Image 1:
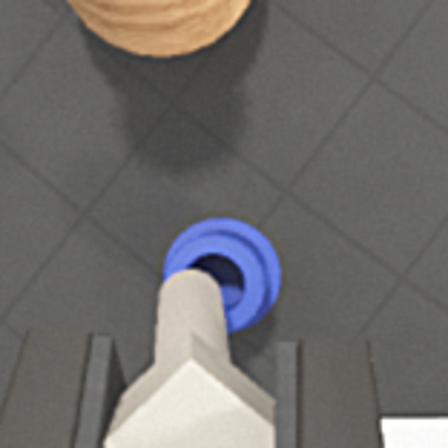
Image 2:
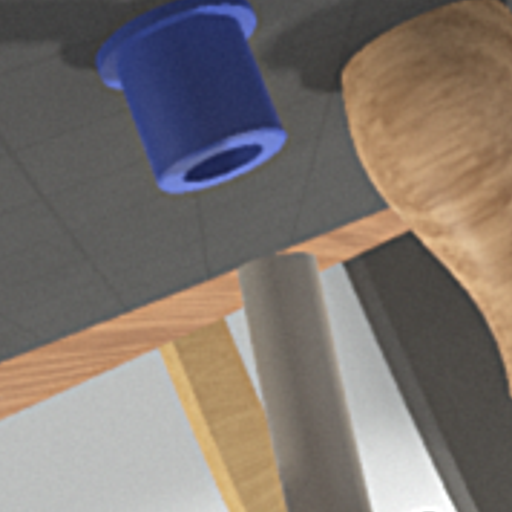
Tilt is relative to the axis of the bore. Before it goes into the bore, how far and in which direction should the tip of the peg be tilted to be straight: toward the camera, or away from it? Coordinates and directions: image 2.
5.3° toward the camera
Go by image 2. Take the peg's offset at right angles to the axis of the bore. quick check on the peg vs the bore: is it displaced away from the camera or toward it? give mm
toward the camera, 2.0 mm
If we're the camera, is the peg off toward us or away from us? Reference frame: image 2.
toward us
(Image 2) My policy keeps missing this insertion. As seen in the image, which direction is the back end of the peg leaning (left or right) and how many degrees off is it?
Left, 11.5 degrees
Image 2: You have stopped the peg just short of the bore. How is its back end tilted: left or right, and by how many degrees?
Left, 11.5°
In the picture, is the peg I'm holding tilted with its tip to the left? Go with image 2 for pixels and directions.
No
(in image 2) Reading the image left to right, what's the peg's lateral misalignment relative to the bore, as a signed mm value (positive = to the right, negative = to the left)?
+1.2 mm
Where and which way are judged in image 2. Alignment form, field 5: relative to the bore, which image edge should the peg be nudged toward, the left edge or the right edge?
Left edge
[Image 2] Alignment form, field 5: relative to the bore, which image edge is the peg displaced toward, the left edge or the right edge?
Right edge
